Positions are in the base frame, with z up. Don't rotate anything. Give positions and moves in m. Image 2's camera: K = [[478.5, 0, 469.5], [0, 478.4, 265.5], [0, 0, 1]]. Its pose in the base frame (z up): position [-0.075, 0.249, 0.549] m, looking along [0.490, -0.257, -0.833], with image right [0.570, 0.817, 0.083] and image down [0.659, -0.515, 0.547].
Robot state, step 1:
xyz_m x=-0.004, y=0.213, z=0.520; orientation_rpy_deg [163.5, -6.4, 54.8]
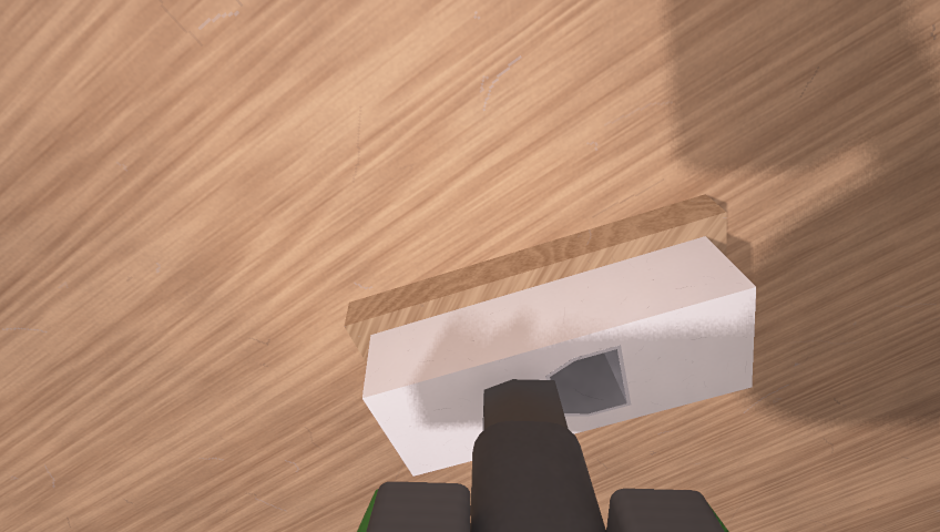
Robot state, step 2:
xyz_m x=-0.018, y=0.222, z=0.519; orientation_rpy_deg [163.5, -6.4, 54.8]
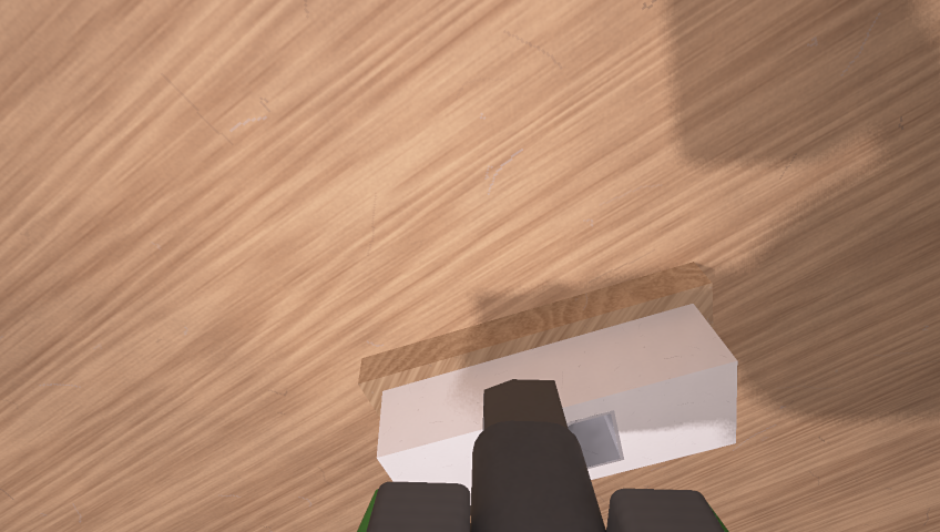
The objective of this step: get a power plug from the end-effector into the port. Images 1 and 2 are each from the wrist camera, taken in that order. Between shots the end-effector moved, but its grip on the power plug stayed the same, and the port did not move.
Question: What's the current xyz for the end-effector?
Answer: x=-0.018, y=0.222, z=0.519

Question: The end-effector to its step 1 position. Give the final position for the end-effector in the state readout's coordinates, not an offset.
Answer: x=-0.004, y=0.213, z=0.520
